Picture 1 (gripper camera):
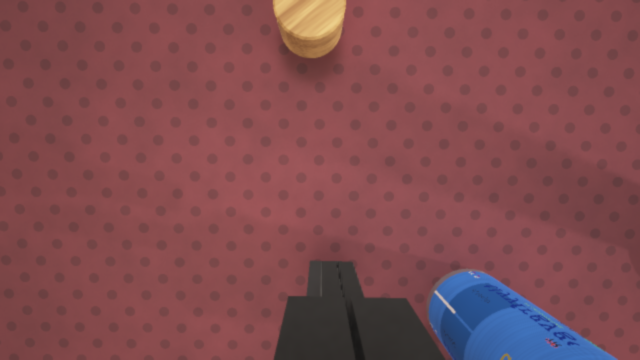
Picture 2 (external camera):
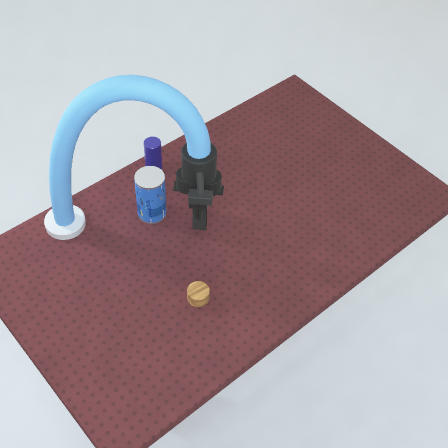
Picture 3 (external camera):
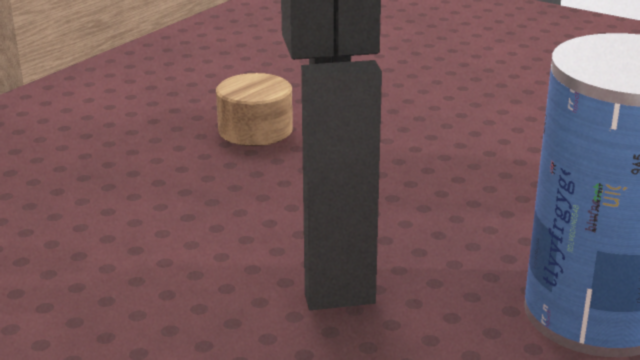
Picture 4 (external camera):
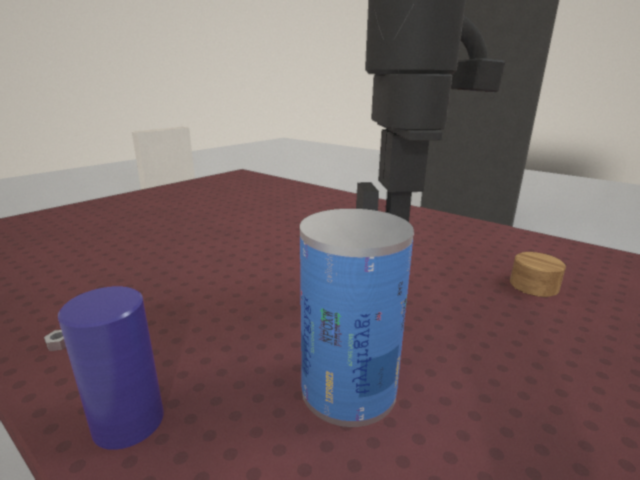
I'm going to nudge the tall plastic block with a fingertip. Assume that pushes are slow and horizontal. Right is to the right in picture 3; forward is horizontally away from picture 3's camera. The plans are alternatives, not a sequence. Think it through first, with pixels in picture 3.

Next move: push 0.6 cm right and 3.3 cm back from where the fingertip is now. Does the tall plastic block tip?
Center of mass: (340, 190)
Path: (329, 130) to (343, 163)
The push is 7.4 cm up, and the edge of the base is 0.7 cm past the center of mass.
Tipping takes table friction over about 0.1, and most tables have more.
Answer: Yes

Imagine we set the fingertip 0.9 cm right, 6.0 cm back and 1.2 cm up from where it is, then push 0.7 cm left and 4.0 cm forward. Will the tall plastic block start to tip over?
Center of mass: (340, 190)
Path: (354, 169) to (335, 125)
The push is 8.6 cm up, and the edge of the base is 0.7 cm past the center of mass.
Tipping takes table friction over about 0.1, and most tables have more.
Answer: Yes
